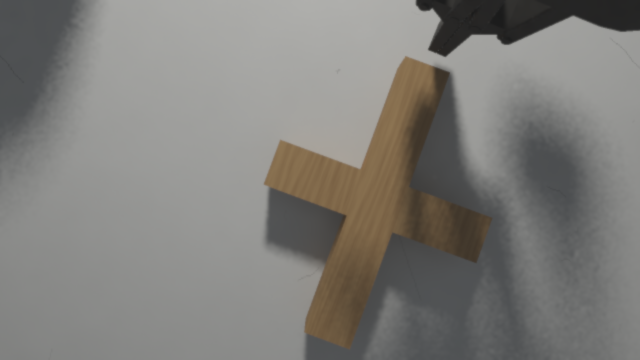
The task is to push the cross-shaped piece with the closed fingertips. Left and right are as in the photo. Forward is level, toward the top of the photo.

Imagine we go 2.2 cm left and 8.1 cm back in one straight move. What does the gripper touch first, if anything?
The cross-shaped piece
